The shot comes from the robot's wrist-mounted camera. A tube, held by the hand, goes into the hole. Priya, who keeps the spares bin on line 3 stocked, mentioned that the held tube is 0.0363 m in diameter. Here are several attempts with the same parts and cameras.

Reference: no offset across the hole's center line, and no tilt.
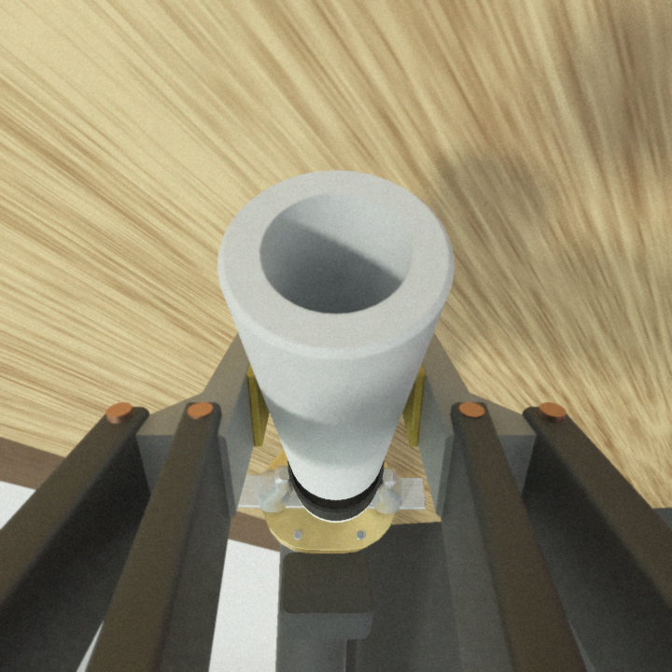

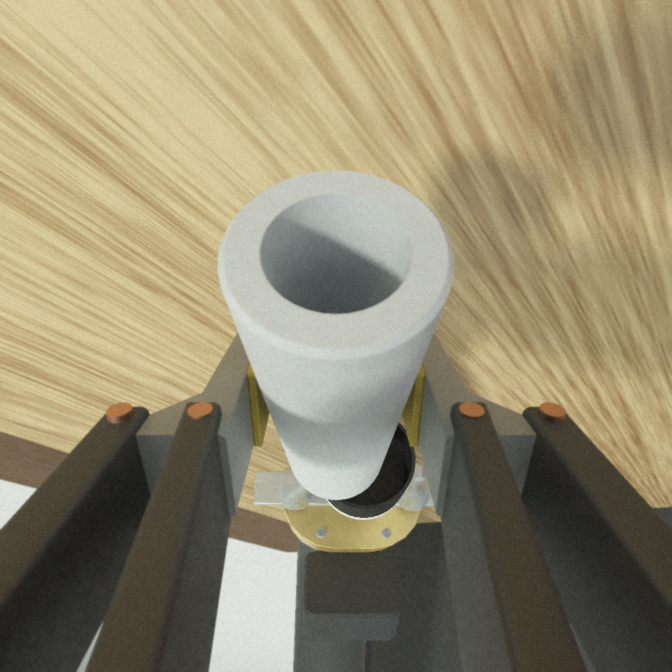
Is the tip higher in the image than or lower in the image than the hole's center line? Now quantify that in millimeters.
lower, 0.3 mm

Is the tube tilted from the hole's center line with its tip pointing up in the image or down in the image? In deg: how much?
0 degrees

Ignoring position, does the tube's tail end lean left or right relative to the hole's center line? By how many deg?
right, 1 degree

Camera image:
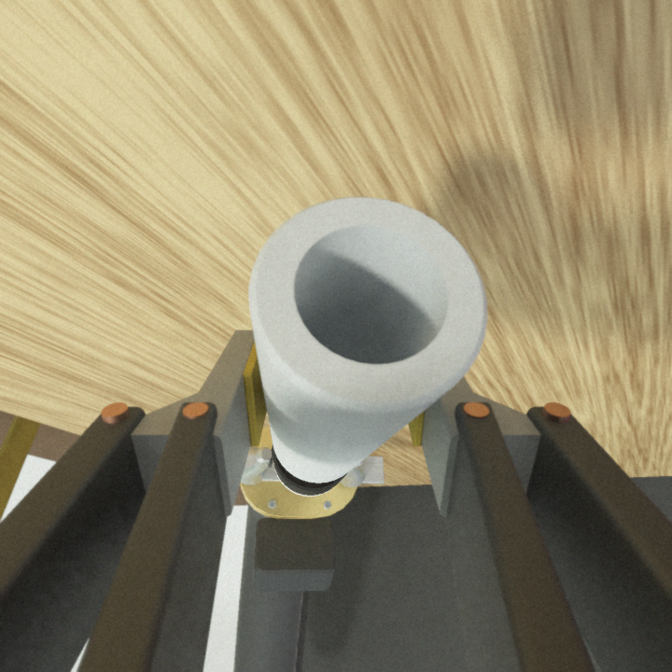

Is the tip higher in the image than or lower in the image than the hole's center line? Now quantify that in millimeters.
lower, 3.0 mm

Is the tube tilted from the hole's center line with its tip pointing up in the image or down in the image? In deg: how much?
up, 1 degree

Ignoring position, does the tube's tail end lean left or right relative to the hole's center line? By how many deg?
0 degrees
